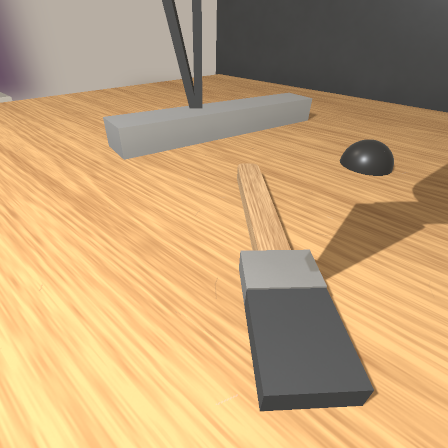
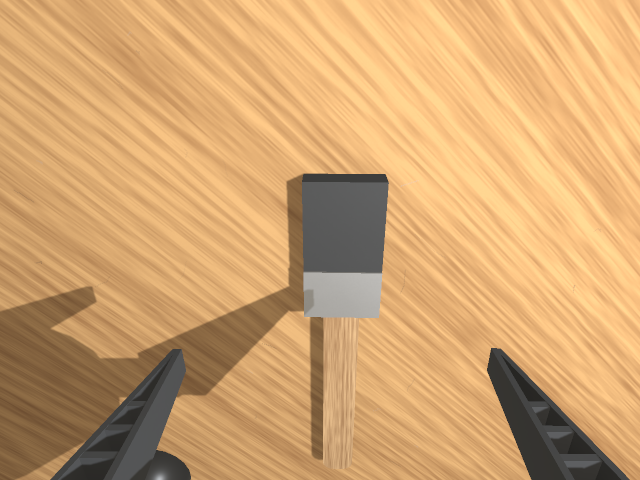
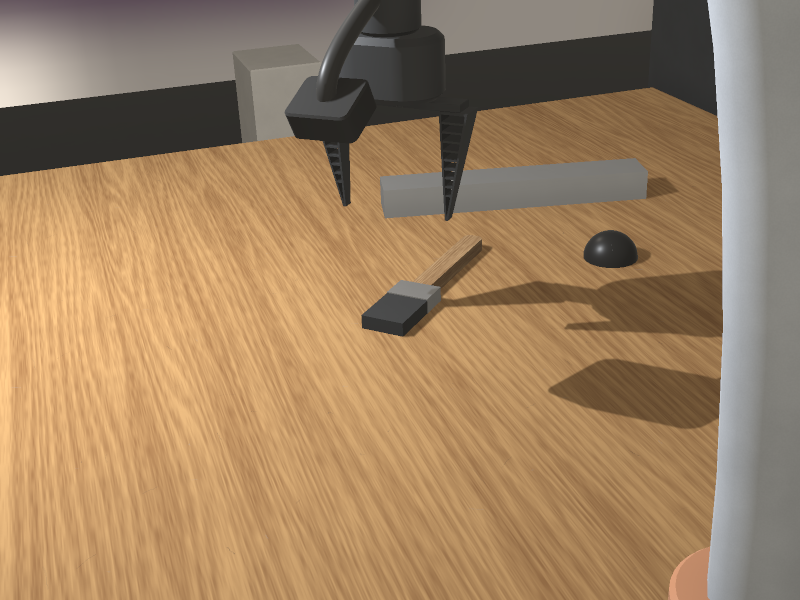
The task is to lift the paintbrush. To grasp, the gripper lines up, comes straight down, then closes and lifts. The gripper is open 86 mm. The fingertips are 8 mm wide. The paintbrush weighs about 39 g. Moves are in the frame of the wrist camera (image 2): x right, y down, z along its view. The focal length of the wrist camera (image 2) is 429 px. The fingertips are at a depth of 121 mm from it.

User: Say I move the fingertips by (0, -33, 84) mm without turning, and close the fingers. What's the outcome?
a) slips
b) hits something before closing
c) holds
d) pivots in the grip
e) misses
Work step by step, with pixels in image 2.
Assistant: Open fingertips: (238, 241) and (418, 239)
Their height above the table: 6 mm
Way in: clear.
The fingers overlap it by 6 mm from their tips.
Width at the pads: 37 mm
Once gripped, the pads press on it head-on.
Weight: about 39 g
Center of mass: (340, 320), 47 mm horizontally from the middle of where it's gripped
The pads can hold that.
Answer: c
